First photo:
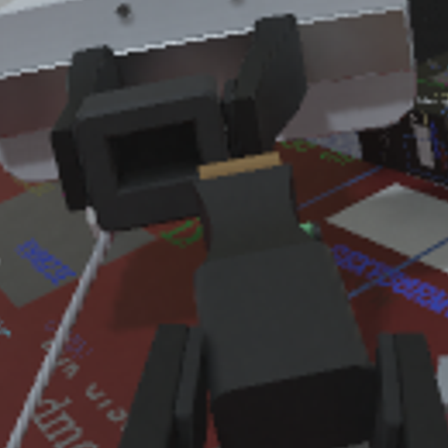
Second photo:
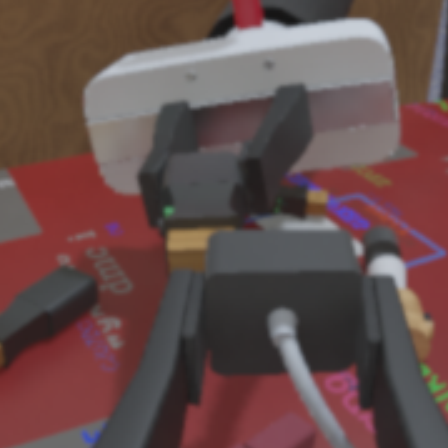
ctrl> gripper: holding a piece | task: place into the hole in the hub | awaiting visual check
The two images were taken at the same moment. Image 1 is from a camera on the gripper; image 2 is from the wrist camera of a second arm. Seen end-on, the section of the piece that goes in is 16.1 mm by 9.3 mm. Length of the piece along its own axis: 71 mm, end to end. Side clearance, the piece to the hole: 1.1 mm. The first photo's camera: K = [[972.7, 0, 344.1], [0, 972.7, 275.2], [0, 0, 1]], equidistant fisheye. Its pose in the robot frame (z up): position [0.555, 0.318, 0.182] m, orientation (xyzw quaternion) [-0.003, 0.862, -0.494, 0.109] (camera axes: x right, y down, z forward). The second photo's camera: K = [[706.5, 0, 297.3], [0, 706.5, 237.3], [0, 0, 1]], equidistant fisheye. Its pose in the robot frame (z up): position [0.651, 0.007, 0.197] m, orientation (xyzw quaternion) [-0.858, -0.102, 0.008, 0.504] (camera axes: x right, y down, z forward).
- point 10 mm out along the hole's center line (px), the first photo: (154, 171)
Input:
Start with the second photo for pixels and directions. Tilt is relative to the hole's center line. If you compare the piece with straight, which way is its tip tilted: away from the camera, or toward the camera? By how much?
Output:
Toward the camera, 11 degrees
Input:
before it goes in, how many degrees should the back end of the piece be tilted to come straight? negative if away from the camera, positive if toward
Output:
+11°
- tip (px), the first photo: (241, 177)
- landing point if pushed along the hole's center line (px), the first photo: (239, 162)
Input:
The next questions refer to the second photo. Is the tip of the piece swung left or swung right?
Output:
It's swung right.
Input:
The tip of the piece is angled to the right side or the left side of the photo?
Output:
It is angled to the right side.
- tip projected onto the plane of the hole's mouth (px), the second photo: (201, 292)
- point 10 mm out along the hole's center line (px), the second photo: (274, 248)
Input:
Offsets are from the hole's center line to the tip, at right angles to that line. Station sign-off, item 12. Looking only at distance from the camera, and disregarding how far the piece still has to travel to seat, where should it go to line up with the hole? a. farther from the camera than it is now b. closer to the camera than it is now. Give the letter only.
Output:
b
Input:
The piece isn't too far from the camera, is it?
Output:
Yes, it is.
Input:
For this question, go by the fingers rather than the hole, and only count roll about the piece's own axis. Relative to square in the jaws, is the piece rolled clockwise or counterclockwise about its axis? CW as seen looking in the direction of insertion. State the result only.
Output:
counterclockwise
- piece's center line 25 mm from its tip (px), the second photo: (202, 227)
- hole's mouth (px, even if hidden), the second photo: (277, 273)
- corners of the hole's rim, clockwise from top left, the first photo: (108, 139), (193, 123), (203, 174), (119, 190)
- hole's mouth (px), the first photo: (156, 157)
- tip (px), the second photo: (202, 266)
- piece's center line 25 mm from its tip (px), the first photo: (256, 244)
